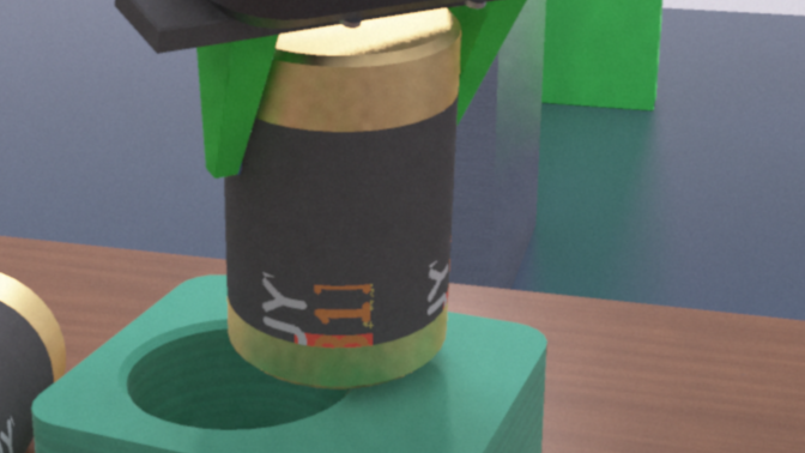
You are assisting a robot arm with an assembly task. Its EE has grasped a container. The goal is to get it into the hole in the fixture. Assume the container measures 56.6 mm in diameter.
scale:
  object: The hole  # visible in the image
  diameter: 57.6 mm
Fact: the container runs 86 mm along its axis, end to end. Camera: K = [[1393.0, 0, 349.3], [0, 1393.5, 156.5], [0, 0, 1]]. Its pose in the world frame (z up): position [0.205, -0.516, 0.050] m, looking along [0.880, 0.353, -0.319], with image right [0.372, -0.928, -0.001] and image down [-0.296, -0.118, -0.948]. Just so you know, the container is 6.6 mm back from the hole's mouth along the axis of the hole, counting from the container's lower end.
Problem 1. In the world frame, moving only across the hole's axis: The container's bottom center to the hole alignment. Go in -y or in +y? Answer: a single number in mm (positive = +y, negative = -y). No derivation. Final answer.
20.1
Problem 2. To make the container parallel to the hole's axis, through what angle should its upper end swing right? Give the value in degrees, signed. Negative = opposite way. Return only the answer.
-1
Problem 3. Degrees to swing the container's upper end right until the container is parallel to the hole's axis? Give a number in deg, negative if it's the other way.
-1
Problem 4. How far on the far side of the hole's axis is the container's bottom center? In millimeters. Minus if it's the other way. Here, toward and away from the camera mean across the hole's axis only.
7.0
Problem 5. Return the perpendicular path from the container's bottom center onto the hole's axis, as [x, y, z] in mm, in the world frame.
[-16.9, 20.1, 0.0]
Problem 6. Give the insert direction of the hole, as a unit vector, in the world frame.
[0.00, 0.00, -1.00]
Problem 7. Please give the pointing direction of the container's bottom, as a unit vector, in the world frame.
[0.09, 0.05, -1.00]
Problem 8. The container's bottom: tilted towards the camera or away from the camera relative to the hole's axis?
Away
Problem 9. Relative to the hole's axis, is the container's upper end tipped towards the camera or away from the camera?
Towards
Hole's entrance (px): (239, 369)
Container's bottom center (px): (337, 331)
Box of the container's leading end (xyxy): [236, 282, 438, 388]
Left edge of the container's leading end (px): (236, 333)
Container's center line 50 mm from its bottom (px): (339, 156)
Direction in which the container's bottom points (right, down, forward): [-0.01, 0.91, 0.41]
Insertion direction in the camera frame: [0.00, 0.95, 0.32]
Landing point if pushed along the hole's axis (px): (337, 354)
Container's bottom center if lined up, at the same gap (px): (239, 346)
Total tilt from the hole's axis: 6 deg
